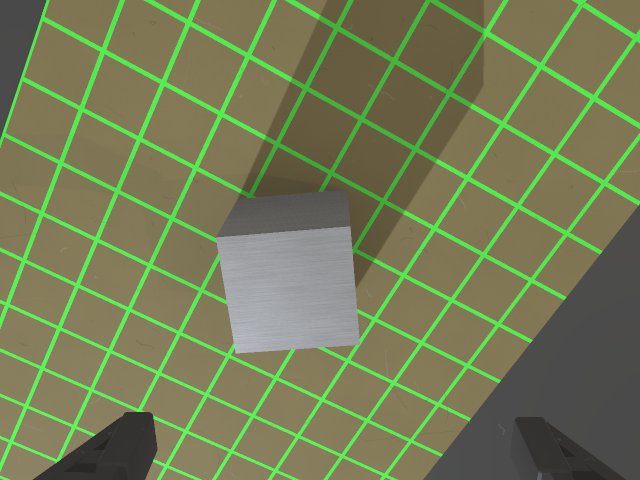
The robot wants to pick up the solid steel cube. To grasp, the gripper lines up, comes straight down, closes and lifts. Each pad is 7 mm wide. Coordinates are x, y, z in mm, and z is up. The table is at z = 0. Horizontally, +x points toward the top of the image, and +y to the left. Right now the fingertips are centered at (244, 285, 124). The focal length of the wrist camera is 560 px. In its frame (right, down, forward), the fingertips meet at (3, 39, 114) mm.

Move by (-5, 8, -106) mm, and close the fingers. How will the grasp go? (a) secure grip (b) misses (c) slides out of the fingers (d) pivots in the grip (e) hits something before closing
a

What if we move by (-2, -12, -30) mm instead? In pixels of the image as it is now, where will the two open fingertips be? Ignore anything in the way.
(240, 358) and (524, 361)

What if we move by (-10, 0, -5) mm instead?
(167, 453) and (499, 457)
